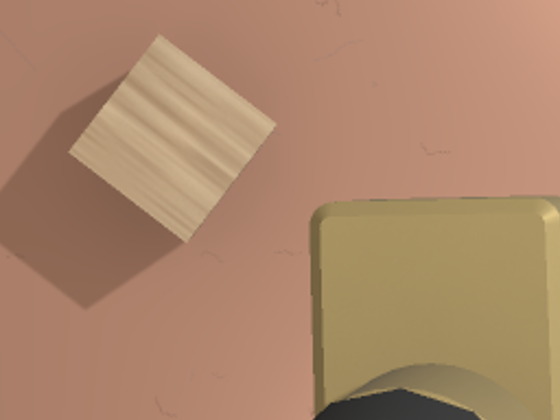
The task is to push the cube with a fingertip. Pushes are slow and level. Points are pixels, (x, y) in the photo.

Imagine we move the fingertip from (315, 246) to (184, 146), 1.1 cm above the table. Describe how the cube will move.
It slides along with almost no turn.
